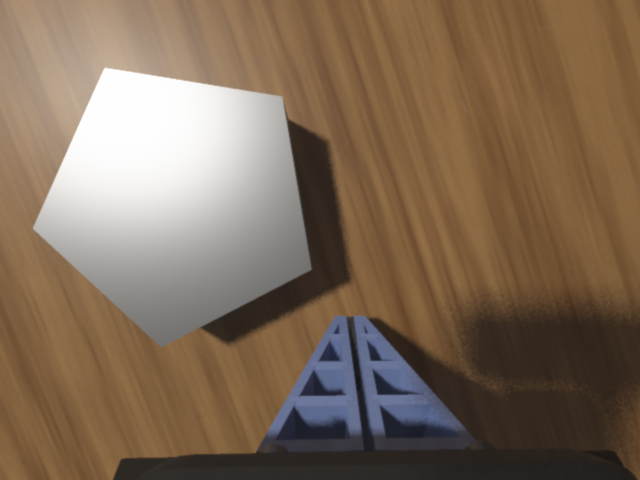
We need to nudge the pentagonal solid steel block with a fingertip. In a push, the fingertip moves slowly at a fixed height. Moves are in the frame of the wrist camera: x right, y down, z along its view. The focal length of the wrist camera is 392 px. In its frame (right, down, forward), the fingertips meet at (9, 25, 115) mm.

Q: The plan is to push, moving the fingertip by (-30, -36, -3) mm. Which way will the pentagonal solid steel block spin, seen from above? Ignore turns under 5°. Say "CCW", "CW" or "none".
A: CCW
